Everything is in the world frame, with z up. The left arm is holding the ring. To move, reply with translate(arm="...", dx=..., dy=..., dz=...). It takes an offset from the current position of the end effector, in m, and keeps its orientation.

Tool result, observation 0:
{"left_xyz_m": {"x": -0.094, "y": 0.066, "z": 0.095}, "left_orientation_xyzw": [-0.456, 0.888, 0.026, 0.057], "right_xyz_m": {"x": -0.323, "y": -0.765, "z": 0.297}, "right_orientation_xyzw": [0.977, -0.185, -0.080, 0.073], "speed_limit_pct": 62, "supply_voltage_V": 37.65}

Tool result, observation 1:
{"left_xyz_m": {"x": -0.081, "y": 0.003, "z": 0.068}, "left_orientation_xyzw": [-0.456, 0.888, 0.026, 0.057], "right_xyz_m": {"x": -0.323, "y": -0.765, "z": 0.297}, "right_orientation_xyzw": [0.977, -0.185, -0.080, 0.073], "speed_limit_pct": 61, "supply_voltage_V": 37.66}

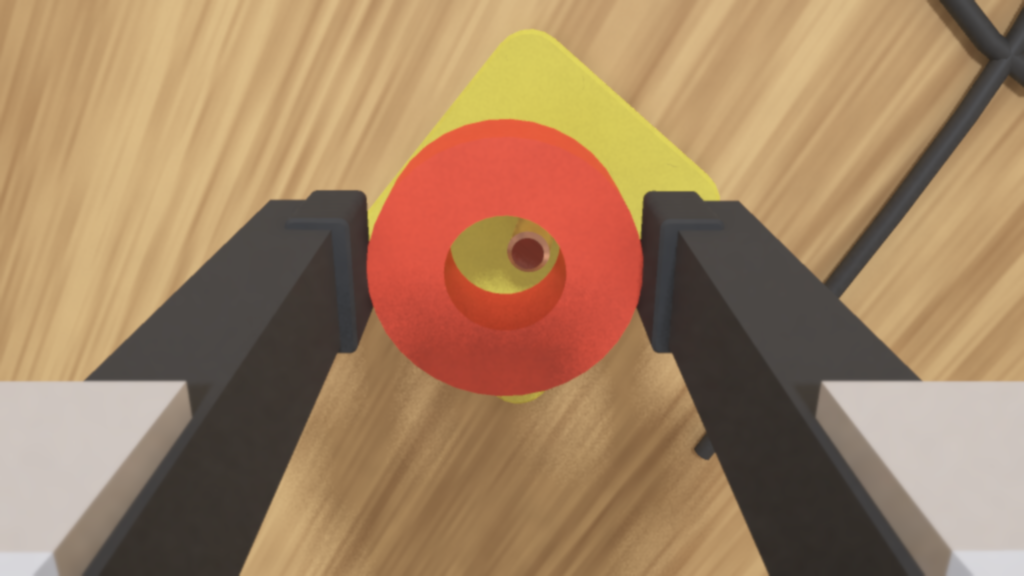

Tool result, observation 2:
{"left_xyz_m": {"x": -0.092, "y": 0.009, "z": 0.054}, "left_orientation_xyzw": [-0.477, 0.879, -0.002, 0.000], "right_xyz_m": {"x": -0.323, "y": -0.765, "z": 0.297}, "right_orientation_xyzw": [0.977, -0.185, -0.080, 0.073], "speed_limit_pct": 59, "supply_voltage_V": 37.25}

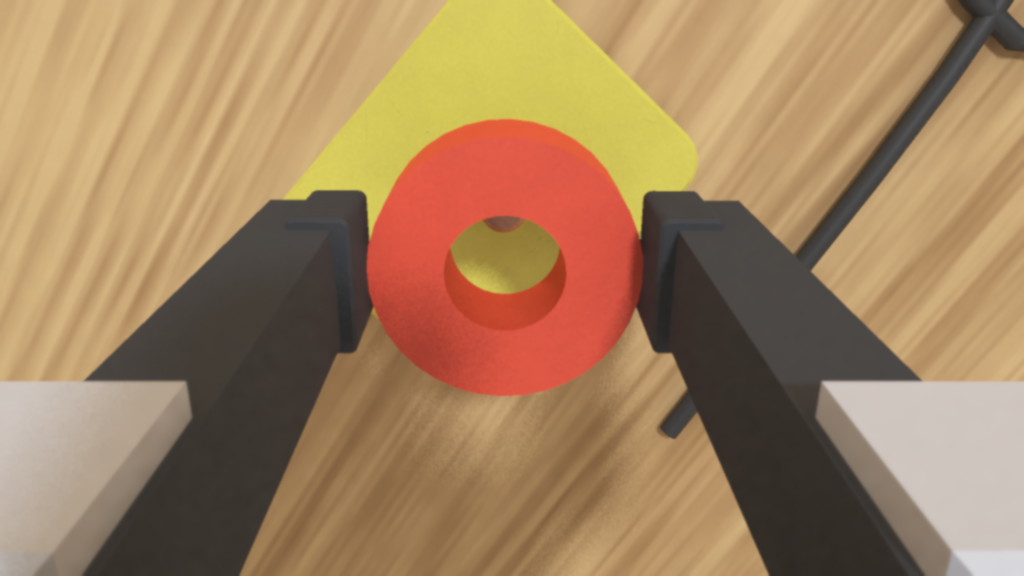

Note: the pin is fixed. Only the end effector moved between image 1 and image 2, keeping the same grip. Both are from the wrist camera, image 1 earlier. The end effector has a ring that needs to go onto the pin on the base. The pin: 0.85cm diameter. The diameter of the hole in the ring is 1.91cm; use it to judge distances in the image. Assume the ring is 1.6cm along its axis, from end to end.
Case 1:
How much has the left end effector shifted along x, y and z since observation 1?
{"x": -0.011, "y": 0.006, "z": -0.014}

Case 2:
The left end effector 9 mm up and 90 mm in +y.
translate(arm="left", dx=0.000, dy=0.090, dz=0.009)

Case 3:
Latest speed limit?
59%
